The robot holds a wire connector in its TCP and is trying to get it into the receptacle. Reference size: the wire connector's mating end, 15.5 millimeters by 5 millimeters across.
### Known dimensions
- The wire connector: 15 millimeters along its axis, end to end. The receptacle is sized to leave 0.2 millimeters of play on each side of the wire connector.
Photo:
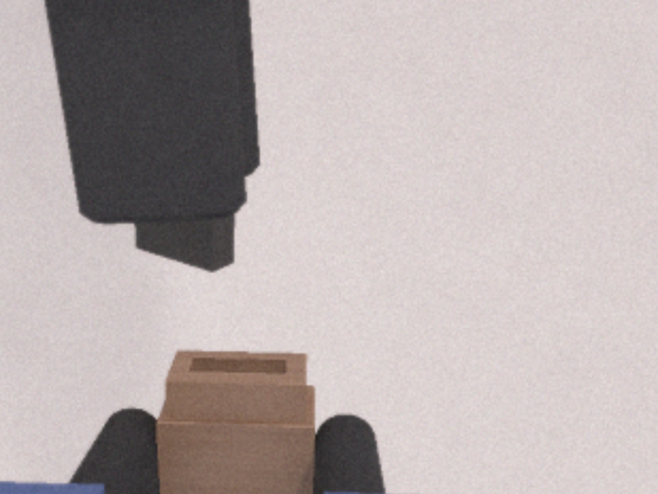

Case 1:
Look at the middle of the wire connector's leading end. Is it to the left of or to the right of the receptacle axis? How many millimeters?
8.2 mm left
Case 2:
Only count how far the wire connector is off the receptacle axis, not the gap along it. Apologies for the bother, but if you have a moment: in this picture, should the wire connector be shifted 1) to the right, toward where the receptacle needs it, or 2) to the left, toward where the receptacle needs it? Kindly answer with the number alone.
1
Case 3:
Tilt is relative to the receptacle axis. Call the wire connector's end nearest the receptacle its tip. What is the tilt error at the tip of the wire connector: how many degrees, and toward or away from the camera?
4° away from the camera
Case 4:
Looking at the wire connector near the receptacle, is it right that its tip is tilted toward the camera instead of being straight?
No
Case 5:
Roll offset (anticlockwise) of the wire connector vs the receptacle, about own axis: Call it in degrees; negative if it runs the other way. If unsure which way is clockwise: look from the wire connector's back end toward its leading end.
-33
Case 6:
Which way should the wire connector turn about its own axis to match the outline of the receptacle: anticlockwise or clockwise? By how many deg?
33° anticlockwise
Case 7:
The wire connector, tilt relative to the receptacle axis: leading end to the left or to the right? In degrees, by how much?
2° left
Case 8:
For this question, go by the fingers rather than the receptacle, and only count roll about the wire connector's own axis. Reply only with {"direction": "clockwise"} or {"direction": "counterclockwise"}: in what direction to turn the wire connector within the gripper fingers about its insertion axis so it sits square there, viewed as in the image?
{"direction": "counterclockwise"}
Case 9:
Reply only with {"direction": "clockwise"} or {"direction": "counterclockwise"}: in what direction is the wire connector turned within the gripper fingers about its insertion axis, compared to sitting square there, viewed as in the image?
{"direction": "clockwise"}
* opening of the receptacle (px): (238, 365)
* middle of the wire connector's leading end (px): (183, 256)
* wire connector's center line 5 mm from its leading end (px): (183, 225)
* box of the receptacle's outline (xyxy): [188, 357, 286, 373]
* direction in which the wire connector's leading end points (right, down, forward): [-0.03, 0.89, 0.46]
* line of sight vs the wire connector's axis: 69°
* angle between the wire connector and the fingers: 6°
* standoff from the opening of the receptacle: 19.9 mm
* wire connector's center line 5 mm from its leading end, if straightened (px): (182, 224)
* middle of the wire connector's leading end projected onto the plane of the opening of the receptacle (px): (188, 374)
